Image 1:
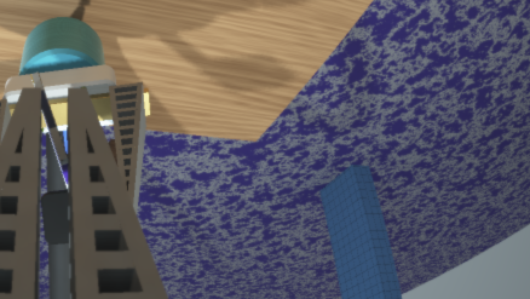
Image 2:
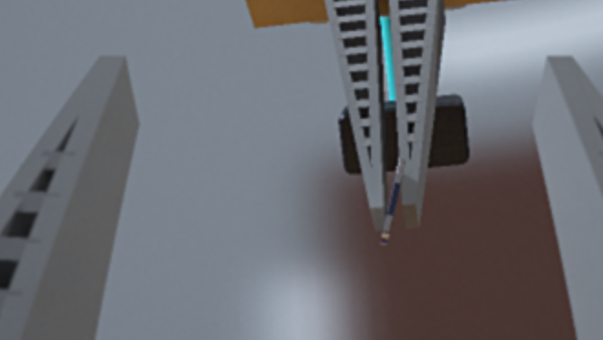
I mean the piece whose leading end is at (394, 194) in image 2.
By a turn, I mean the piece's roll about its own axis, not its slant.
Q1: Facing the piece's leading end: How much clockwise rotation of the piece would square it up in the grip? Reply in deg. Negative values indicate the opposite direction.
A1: -17
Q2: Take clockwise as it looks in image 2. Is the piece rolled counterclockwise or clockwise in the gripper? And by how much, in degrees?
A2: 17° clockwise
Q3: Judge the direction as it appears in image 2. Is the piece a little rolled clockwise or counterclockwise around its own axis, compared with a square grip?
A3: Clockwise
